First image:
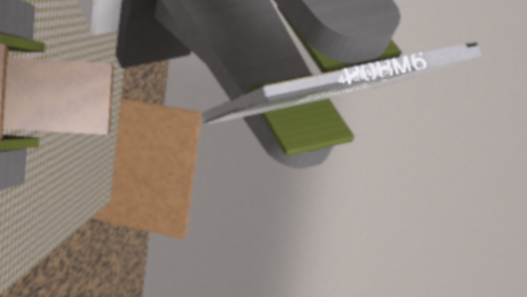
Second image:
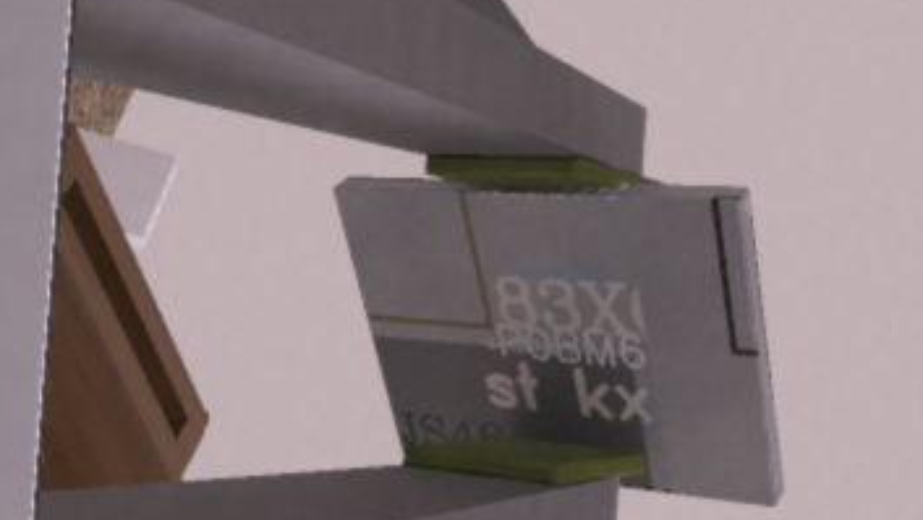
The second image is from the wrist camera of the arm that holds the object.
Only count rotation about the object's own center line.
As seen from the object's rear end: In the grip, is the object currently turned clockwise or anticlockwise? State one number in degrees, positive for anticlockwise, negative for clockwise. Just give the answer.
30
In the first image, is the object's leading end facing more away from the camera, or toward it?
toward
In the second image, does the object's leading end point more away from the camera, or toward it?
away
